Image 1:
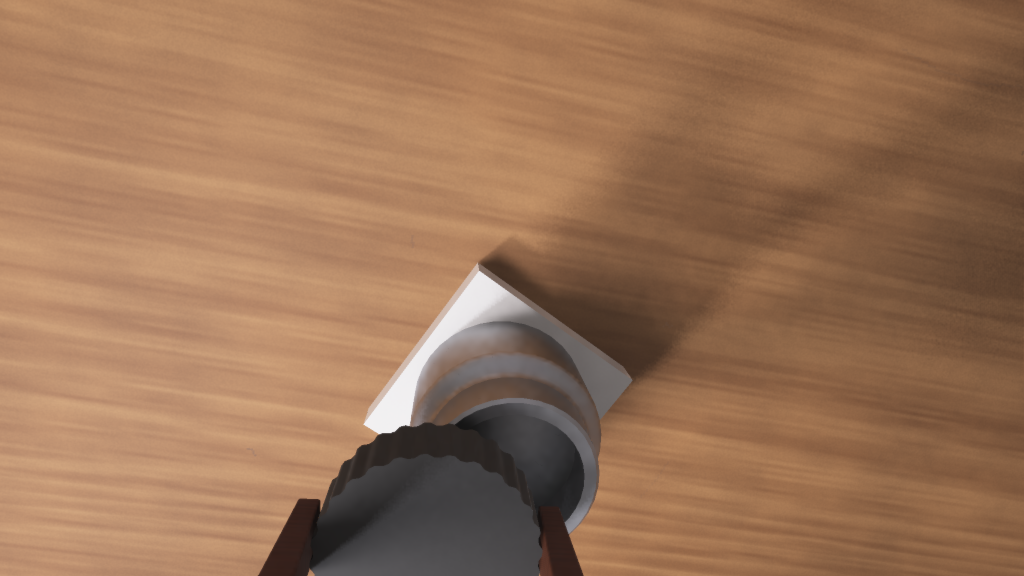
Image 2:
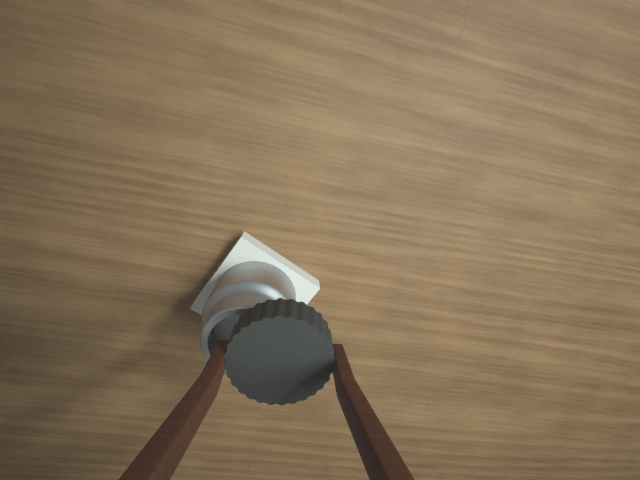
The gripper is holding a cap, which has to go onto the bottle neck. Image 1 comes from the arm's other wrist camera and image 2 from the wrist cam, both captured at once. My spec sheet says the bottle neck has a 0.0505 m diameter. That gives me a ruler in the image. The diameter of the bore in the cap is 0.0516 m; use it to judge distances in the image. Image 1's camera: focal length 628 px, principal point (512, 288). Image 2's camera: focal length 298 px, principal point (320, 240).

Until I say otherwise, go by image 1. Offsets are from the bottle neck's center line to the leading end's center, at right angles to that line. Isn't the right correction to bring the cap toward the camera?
Yes
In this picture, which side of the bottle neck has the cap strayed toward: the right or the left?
It has strayed toward the left.
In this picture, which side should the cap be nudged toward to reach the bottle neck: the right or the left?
It should be nudged toward the right.
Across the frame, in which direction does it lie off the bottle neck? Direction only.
left
